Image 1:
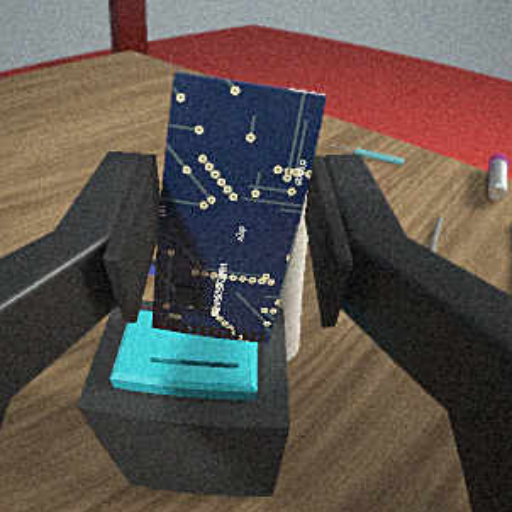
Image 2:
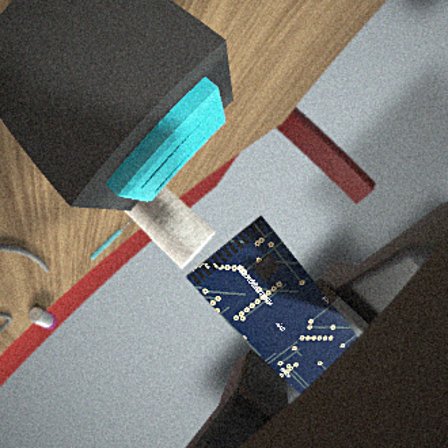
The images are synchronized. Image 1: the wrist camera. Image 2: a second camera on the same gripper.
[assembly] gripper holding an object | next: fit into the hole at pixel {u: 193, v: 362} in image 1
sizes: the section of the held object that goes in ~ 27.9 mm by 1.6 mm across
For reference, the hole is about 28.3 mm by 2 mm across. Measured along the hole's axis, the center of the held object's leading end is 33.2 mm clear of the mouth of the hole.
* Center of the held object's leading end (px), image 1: (210, 335)
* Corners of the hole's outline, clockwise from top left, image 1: (150, 356), (238, 362), (238, 367), (149, 361)
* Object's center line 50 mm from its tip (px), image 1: (242, 137)
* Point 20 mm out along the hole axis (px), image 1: (188, 325)
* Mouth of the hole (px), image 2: (170, 156)
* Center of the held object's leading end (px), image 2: (222, 246)
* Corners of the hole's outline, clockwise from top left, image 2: (199, 124), (200, 125), (143, 188), (141, 187)
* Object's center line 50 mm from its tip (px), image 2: (321, 358)
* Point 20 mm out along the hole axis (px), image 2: (213, 196)
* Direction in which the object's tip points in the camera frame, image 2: [-0.61, -0.76, -0.21]
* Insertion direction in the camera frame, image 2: [-0.73, -0.68, -0.07]
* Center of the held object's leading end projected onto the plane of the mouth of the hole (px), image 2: (141, 168)
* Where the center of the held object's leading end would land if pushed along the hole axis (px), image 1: (215, 399)
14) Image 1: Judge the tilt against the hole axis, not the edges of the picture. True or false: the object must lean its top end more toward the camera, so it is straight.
True
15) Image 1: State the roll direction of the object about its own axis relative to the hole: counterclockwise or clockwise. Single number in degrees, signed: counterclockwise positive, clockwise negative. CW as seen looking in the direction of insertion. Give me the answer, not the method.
+1
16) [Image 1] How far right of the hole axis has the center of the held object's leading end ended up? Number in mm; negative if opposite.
+5.4
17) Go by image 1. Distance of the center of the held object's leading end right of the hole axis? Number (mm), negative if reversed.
+5.4
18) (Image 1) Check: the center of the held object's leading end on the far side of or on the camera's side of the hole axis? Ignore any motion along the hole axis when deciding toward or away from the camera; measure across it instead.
Camera's side
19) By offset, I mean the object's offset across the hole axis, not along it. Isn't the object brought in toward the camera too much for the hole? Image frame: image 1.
Yes
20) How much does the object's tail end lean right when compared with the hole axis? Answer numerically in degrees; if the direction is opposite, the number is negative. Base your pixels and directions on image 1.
+10
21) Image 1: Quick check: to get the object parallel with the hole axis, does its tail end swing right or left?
Left
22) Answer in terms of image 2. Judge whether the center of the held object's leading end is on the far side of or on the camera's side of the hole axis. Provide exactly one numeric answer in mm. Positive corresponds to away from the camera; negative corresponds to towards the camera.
-12.5
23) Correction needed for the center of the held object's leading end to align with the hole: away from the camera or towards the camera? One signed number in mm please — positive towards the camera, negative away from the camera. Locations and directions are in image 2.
-12.5
